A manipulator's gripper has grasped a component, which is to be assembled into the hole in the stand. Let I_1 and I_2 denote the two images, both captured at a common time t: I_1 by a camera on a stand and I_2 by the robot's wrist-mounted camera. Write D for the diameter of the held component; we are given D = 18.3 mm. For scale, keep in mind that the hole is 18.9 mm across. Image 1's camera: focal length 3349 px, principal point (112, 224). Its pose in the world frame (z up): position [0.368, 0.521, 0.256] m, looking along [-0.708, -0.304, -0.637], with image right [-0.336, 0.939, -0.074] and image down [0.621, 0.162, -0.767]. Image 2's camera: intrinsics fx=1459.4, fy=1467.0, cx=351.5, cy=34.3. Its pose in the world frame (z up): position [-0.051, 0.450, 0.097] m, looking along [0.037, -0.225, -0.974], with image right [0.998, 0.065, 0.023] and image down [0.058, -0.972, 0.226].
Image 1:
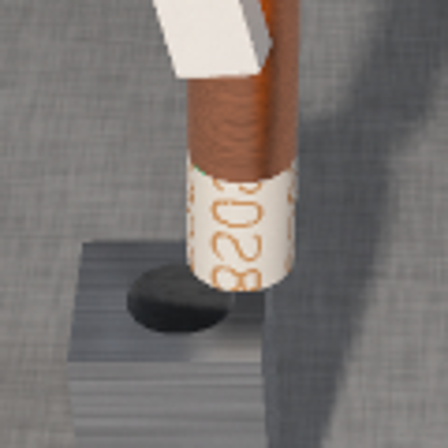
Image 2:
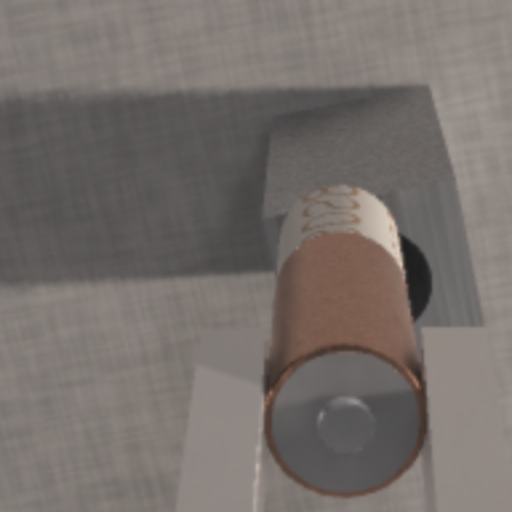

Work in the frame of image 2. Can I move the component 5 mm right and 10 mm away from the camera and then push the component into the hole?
Not yet. Tilt the component's rear end 3.4° away from the camera, pivoting on its tip. Then make that move, and push it straight in.
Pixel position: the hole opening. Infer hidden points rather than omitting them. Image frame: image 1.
(181, 298)
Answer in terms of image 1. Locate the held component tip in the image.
(240, 257)
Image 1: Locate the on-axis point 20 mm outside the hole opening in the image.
(173, 208)
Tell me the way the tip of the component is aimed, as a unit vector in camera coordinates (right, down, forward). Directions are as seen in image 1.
[0.02, 0.76, 0.65]
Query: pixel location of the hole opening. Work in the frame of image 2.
(373, 284)
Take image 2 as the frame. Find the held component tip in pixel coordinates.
(338, 241)
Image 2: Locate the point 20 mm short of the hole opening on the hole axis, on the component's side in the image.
(378, 337)
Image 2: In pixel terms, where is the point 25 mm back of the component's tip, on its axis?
(341, 297)
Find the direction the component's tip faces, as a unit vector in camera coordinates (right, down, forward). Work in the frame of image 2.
[-0.02, -0.17, 0.99]
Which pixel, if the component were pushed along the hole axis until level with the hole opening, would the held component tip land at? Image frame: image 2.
(338, 228)
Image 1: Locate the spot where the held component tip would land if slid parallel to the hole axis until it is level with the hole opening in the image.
(242, 283)
